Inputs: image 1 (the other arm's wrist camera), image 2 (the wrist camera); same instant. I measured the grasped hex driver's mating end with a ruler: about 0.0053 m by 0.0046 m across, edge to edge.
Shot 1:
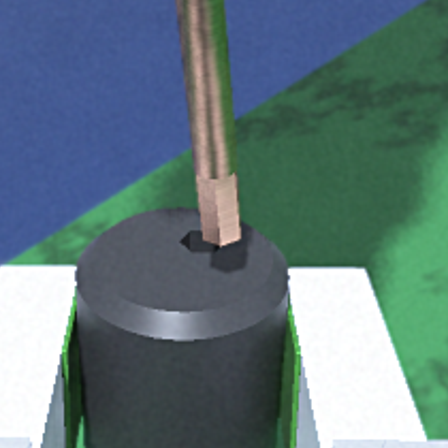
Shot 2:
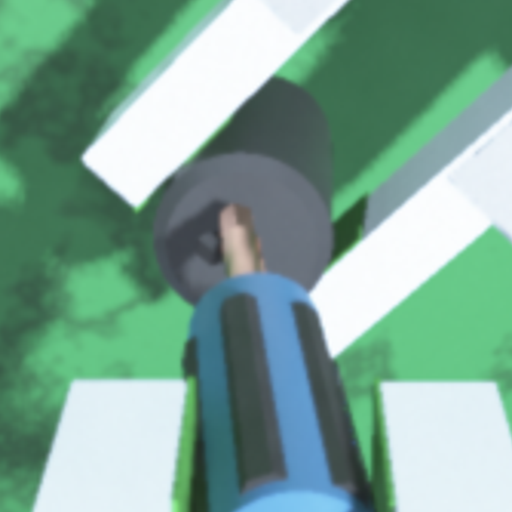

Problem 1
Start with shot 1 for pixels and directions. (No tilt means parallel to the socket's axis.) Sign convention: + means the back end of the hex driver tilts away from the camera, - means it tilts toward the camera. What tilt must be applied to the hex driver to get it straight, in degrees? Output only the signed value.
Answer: +4

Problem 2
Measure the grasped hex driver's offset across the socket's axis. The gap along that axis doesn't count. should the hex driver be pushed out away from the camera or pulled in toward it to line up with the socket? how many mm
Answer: pushed out away from the camera, 7.9 mm

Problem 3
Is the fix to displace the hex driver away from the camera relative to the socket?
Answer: Yes

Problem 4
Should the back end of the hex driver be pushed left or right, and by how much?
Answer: Right, 6°

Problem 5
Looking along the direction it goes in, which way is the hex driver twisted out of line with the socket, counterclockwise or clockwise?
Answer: It's twisted 23° counterclockwise out of line.

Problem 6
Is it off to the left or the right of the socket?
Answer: right

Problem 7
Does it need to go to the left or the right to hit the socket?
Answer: left
